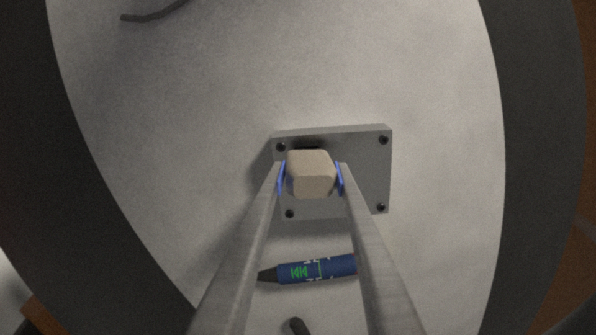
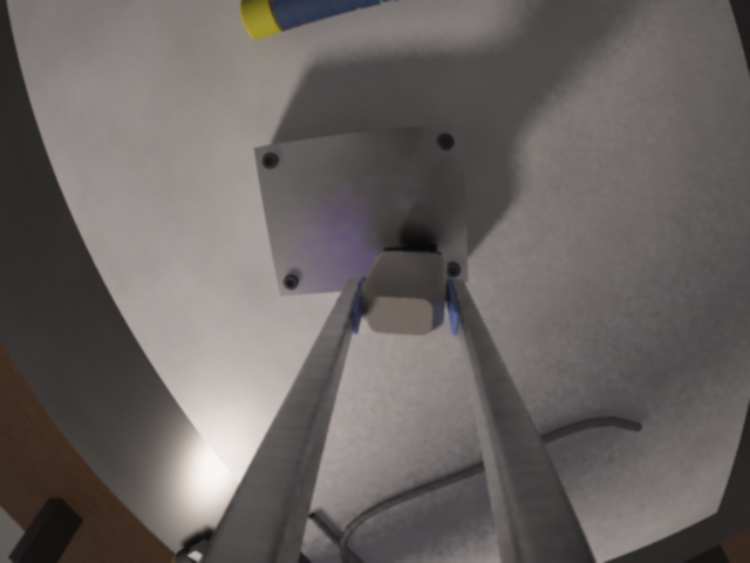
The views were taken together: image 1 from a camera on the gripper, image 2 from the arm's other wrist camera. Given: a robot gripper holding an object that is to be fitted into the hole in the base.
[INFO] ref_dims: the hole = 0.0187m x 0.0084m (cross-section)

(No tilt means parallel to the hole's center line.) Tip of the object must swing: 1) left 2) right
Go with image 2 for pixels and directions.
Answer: 1
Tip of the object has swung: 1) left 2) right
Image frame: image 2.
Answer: 2
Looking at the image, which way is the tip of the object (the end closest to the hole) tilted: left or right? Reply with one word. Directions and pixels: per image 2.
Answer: right
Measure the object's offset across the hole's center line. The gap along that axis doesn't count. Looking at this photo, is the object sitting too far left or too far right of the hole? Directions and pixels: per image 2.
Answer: It's sitting too far right.
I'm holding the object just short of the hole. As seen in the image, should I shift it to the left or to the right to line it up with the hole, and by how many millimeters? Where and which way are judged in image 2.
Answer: To the left, 0.9 mm
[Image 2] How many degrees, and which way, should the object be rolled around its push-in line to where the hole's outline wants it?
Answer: 5° counterclockwise.
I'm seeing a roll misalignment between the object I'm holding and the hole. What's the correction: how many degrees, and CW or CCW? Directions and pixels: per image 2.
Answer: 5° CCW
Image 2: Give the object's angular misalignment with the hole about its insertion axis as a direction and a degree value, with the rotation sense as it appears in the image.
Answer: clockwise 5 deg
